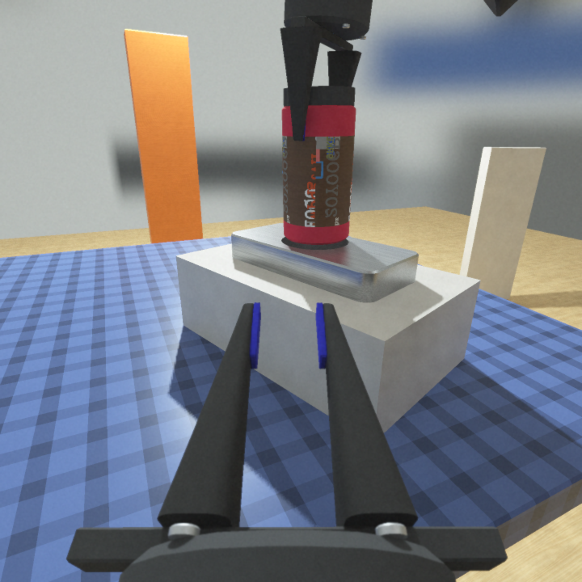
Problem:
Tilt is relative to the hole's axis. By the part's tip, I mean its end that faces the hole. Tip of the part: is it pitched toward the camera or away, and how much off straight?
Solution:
Away, 3°
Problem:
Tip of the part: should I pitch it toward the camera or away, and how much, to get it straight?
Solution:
Toward, 3°
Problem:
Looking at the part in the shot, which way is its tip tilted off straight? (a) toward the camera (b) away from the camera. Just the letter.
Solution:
b
